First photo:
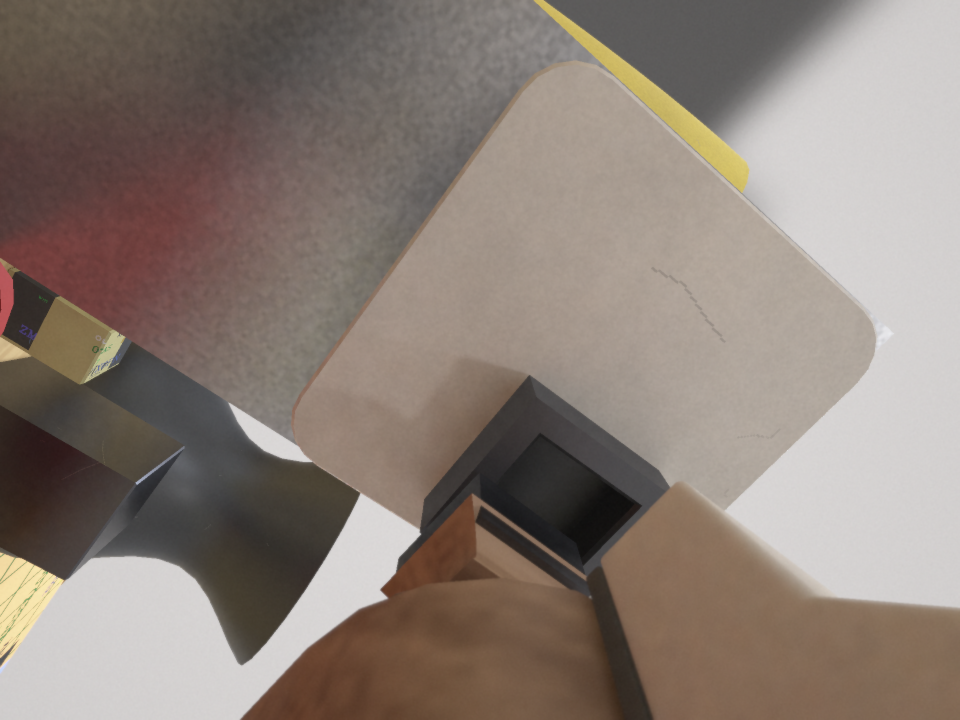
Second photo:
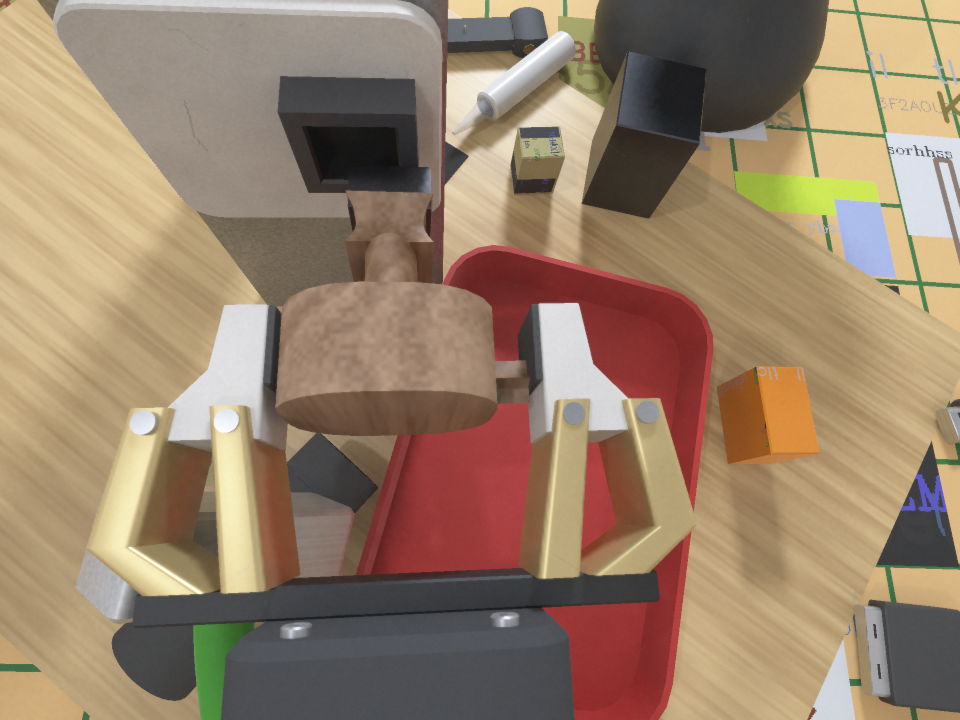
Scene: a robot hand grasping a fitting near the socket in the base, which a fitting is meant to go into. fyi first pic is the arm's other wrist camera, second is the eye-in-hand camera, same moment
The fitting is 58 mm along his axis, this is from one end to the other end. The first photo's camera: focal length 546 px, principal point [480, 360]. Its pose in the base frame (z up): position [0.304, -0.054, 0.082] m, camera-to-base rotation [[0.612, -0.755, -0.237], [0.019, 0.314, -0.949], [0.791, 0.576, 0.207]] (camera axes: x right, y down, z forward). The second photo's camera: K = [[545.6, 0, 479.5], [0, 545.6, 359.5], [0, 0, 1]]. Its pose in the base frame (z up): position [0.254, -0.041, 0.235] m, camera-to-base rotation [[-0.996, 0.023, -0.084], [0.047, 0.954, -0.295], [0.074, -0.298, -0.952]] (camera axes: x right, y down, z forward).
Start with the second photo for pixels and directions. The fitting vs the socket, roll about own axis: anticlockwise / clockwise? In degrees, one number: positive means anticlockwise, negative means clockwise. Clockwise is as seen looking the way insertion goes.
-3
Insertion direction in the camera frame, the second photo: [-0.05, -0.95, 0.29]
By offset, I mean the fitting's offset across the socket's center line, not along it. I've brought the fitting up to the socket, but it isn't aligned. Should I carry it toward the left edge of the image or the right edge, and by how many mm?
The left edge, 8.4 mm
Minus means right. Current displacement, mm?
-8.4 mm
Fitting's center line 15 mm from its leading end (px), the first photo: [490, 623]
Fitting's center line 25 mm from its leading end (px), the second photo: [391, 279]
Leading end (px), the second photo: [391, 188]
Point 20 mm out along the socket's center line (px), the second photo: [355, 231]
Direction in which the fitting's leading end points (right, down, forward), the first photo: [-0.02, -0.31, 0.95]
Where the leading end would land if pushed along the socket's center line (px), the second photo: [391, 174]
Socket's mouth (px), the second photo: [356, 157]
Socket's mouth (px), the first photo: [548, 517]
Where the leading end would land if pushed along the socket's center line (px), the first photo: [486, 529]
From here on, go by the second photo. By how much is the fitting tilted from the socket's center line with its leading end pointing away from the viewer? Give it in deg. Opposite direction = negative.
0
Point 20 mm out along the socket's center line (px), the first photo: [571, 613]
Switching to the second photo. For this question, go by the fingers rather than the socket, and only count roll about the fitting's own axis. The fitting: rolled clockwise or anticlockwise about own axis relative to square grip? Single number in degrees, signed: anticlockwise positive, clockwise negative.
-3
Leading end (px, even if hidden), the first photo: [487, 546]
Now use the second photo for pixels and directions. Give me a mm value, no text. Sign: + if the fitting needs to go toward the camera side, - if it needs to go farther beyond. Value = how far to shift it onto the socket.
5.5
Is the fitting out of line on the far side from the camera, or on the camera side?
On the far side from the camera, 5.5 mm.
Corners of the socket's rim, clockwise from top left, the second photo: [305, 128], [394, 129], [400, 182], [323, 182]
